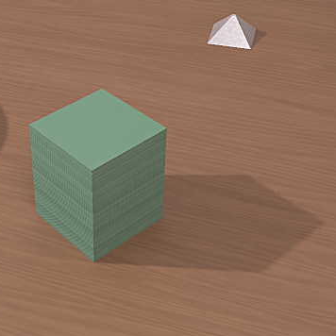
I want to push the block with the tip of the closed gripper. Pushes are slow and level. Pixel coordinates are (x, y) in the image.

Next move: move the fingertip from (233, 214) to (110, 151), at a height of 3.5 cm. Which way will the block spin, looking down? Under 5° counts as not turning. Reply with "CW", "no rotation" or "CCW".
CCW

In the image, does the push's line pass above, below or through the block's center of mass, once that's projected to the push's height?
Above it
